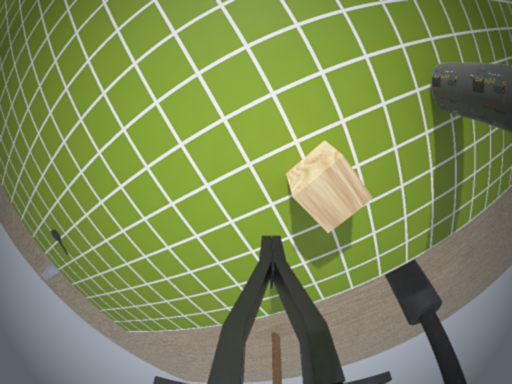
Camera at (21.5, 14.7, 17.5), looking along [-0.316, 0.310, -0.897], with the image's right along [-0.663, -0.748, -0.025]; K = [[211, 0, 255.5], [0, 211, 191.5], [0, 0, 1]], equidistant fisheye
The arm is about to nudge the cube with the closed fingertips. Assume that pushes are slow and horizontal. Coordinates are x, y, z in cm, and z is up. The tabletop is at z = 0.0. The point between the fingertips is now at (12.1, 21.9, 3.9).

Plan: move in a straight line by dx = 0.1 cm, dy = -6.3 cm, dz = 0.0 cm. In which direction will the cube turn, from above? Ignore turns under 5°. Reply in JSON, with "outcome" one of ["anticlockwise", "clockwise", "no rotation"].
{"outcome": "anticlockwise"}
